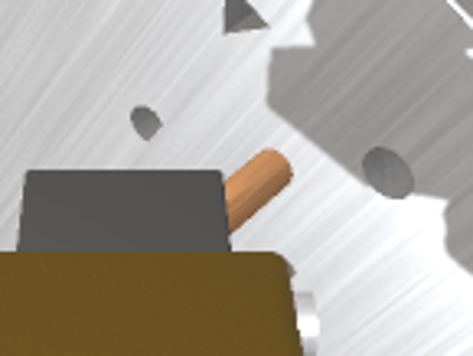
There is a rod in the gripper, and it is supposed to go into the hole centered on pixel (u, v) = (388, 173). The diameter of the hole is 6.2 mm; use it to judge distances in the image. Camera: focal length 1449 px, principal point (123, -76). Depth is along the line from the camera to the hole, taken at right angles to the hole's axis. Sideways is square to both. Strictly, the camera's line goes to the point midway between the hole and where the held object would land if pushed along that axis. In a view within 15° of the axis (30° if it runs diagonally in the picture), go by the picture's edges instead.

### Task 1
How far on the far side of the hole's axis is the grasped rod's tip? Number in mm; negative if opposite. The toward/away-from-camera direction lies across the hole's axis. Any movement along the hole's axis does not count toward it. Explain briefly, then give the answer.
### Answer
Tip at (274, 167), hole at (388, 173)
Gap along the axis ≈ 6.7 mm
Pushed straight in, it lands at (308, 138)
Its miss has a component of 35.3 px further from the camera
Scale that way ≈ 6.52 px/mm
Offset = 35.3 / 6.52 = 5.4 mm
So: +5.4
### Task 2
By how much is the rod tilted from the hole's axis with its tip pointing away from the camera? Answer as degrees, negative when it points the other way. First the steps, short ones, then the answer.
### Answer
Tip at (274, 167)
10 mm back along its center line: (219, 214)
If it were straight, that would be at (219, 214)
The difference has a component of 0.1 px nearer to the camera
At about 6.27 px/mm, that's 0.1 / 6.27 = 0.0 mm
Its rear end leans asin(0.0 / 10) = 0° that way
So: 0
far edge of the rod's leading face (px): (264, 177)
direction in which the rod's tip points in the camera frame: [0.63, -0.36, 0.68]
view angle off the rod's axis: 47 degrees
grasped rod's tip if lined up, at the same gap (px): (355, 204)
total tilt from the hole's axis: 0 degrees
